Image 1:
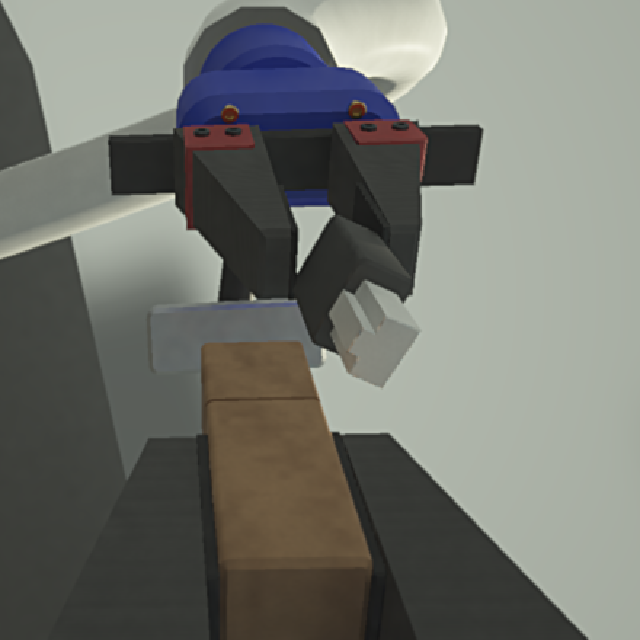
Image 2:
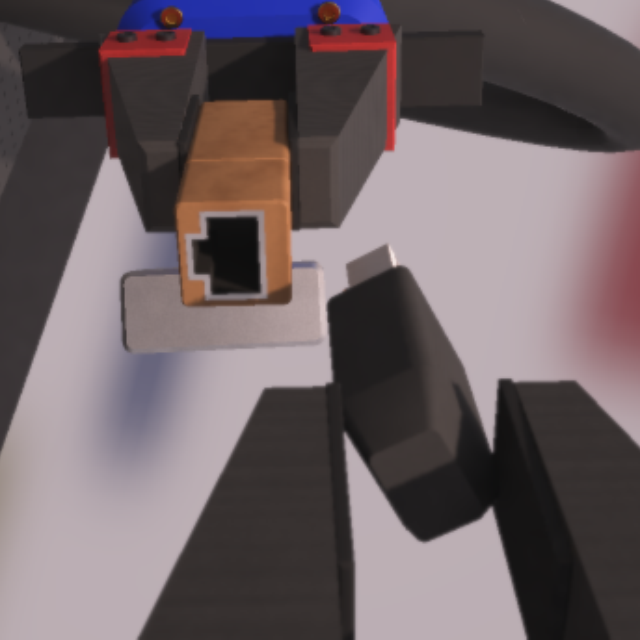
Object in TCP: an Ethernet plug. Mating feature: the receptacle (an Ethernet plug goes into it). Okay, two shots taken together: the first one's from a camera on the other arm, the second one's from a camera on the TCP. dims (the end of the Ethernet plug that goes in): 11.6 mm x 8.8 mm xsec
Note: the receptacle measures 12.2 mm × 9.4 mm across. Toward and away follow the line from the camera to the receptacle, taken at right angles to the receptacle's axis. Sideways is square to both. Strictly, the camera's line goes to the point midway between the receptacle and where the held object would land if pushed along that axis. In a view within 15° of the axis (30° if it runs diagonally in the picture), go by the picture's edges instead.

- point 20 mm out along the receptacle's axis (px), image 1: (239, 326)
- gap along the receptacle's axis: 1.0 mm
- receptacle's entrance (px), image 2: (234, 255)
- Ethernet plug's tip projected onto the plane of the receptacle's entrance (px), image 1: (386, 356)
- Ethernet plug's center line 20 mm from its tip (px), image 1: (356, 302)
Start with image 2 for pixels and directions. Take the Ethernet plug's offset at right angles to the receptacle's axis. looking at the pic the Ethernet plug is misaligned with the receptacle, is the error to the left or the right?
to the right
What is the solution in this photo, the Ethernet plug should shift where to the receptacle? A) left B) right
A
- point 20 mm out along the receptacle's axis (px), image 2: (226, 328)
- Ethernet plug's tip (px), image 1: (384, 353)
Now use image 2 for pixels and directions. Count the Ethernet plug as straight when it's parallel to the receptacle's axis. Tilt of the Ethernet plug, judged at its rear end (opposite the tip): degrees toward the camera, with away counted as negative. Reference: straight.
3°
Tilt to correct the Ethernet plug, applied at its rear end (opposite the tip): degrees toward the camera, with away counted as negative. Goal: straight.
-3°
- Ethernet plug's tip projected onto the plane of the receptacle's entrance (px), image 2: (384, 282)
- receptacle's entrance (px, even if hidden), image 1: (250, 385)
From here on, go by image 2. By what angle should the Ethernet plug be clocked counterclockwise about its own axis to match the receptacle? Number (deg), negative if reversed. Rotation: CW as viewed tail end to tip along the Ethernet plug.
-27
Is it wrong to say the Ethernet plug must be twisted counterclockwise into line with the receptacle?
Yes
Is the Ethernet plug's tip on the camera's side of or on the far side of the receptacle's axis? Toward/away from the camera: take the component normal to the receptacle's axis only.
far side
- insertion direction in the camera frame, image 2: [0.01, -0.39, 0.92]
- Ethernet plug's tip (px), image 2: (385, 285)
